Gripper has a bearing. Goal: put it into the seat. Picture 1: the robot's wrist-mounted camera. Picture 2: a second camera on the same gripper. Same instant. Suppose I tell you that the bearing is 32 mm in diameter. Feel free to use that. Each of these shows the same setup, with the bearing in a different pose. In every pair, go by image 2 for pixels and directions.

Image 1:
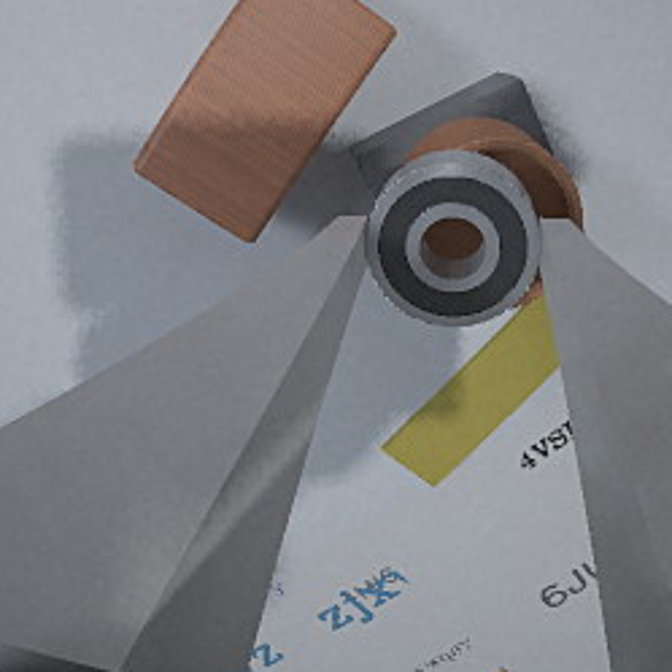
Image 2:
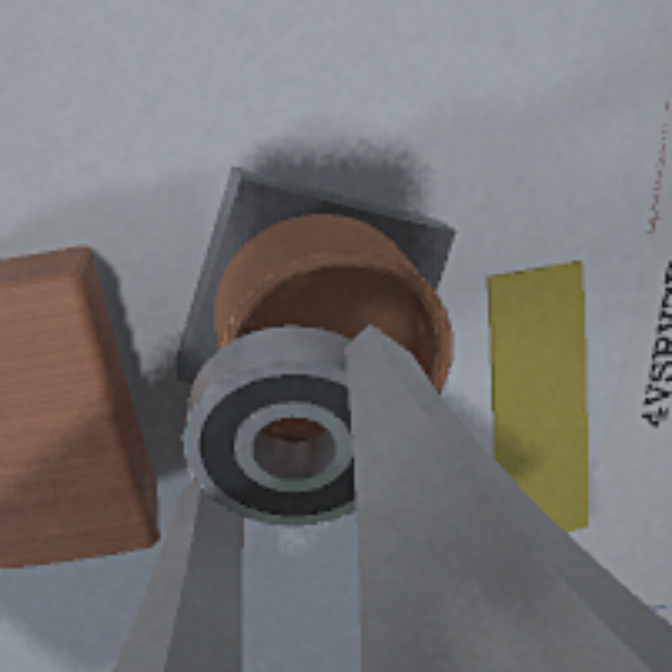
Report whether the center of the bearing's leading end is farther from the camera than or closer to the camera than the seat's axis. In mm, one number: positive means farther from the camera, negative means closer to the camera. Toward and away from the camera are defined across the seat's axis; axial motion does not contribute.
3
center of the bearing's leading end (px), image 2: (293, 412)
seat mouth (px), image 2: (339, 359)
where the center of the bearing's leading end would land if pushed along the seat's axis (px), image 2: (287, 391)
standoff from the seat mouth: 8 mm

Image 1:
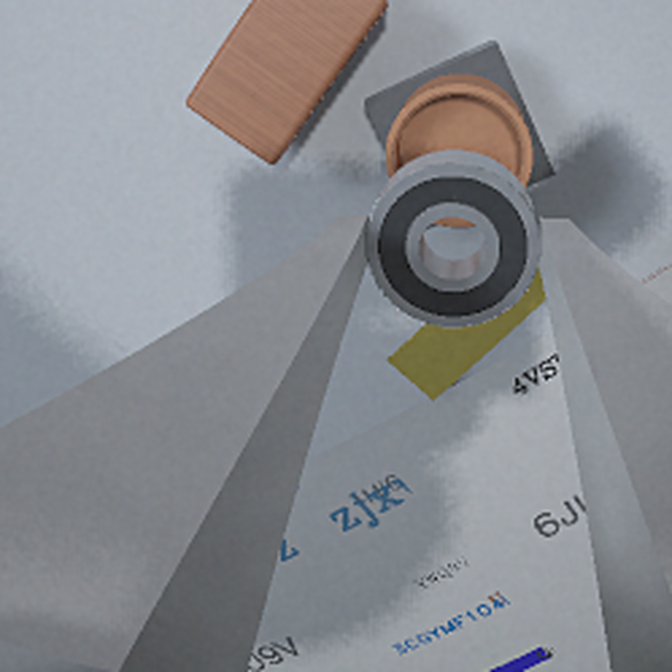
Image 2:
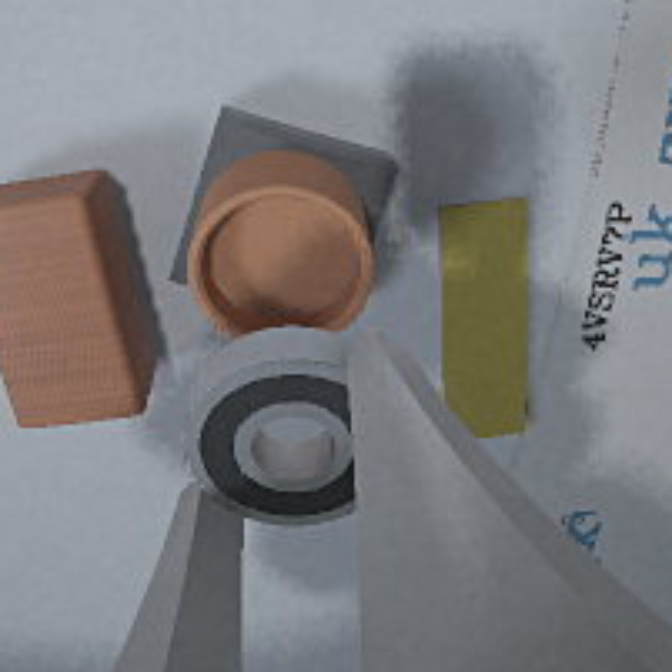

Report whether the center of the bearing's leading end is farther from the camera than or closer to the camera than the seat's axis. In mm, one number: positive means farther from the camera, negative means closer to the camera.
2
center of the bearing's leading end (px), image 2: (293, 412)
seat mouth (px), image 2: (280, 272)
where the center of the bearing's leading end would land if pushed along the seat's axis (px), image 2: (291, 281)
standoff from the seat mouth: 49 mm
